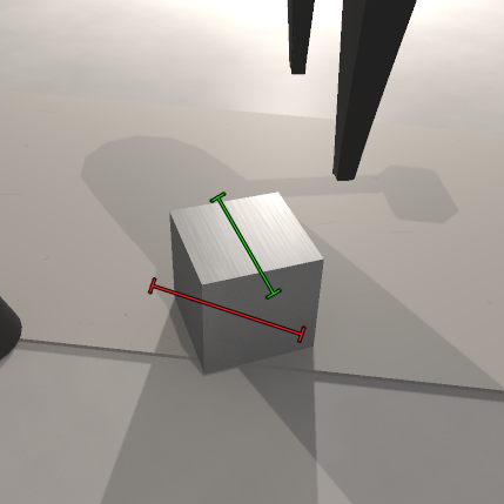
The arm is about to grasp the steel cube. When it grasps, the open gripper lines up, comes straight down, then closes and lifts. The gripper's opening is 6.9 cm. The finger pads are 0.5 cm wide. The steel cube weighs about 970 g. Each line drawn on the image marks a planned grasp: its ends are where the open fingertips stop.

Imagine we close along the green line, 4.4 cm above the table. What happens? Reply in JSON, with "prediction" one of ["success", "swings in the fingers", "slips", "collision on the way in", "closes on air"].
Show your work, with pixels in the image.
Open fingertips: (217, 197) and (273, 293)
Way in: clear.
The fingers overlap it by 0.6 cm from their tips.
Width at the pads: 4.9 cm
Once gripped, the pads press on it head-on.
Weight: about 970 g
Center of mass: (242, 279), 0.1 cm horizontally from the middle of where it's gripped
The pads can hold that.
Answer: {"prediction": "success"}
